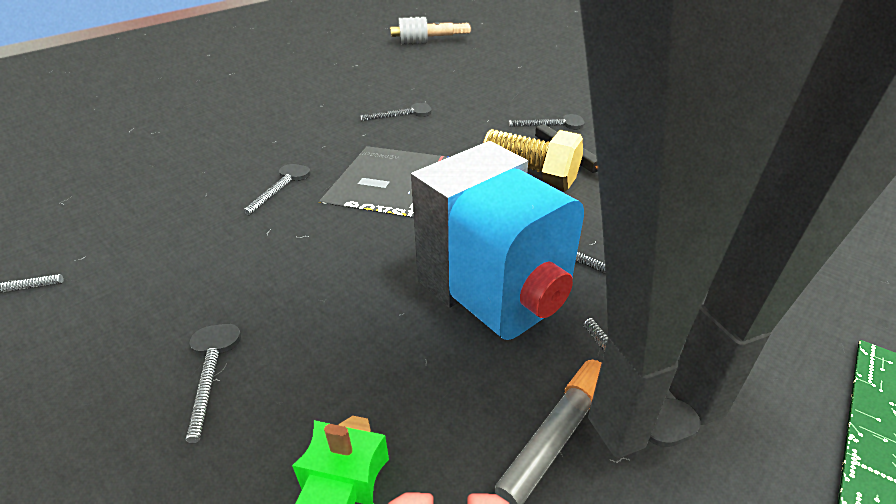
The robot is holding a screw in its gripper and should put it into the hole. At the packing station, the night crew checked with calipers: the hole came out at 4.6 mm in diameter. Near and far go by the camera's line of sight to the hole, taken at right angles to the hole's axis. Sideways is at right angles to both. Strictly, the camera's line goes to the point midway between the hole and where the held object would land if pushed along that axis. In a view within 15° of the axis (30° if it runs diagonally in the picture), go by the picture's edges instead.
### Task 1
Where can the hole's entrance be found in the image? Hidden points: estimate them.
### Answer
(555, 296)
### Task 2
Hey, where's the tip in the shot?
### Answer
(588, 322)
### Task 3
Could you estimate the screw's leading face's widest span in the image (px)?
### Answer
12 px
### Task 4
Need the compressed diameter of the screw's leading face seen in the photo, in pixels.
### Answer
7 px
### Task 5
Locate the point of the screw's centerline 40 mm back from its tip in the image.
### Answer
(670, 423)
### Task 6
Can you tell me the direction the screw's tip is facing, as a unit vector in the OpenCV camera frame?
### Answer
[-0.35, -0.57, 0.74]
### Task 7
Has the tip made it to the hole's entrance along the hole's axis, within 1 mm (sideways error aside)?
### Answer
no
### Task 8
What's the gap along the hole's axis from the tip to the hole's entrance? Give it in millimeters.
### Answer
11.5 mm
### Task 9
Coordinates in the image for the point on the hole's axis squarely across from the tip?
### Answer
(583, 315)
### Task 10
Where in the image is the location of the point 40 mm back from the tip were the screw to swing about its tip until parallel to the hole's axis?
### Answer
(703, 403)
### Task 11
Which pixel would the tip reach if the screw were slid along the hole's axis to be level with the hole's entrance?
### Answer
(561, 303)
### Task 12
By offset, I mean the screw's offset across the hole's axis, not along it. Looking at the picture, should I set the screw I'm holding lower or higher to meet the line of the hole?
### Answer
higher
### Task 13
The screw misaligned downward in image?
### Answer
Yes
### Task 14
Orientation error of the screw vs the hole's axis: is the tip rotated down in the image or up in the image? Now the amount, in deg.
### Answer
up, 14°
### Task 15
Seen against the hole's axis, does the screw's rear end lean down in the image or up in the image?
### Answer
down
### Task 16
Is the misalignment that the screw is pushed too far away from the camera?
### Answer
Yes
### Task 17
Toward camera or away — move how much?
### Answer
6.7 mm toward the camera.
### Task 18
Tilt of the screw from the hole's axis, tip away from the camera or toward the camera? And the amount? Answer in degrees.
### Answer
away, 14°
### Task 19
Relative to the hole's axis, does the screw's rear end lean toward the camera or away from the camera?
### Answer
toward
